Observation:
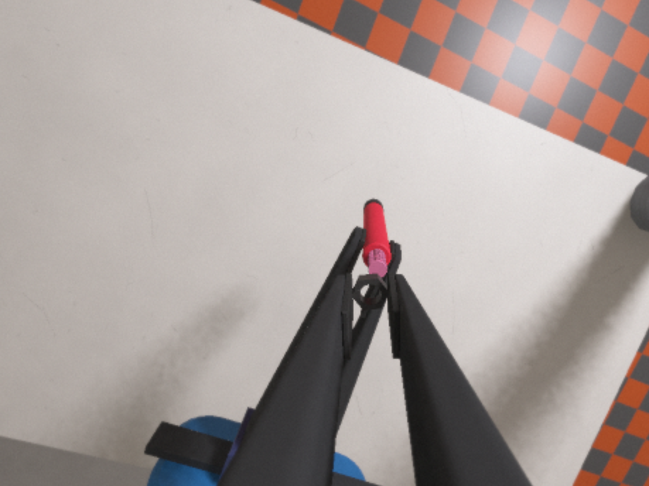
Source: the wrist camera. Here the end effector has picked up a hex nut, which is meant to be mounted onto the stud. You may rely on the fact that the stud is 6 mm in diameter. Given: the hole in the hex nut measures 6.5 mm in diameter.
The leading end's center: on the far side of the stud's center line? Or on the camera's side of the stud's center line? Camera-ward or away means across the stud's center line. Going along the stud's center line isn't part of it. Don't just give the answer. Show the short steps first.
Leading end at (370,288), stud at (377,269)
Gap along the axis ≈ 2.3 mm
Pushed straight on, it lands at (370,285)
Its miss has a component of 15.7 px away from the camera
Scale that way ≈ 3.06 px/mm
Offset = 15.7 / 3.06 = 5.1 mm
Final answer: far side

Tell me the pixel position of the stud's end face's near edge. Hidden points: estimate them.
(377,260)

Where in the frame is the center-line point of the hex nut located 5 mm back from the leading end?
(370,294)

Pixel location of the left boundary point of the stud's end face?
(368,270)

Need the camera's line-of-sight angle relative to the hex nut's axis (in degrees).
21°

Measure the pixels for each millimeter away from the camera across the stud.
3.1

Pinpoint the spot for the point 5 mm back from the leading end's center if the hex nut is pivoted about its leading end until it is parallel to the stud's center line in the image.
(370,294)

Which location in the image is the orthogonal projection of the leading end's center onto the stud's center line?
(377,272)
